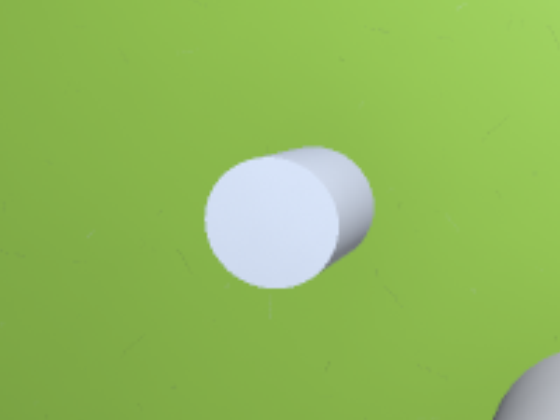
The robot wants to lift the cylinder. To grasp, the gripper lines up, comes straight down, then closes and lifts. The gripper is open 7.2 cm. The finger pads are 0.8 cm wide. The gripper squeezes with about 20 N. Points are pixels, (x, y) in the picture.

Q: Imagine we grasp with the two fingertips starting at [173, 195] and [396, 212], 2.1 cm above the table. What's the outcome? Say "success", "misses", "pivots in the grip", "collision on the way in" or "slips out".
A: success
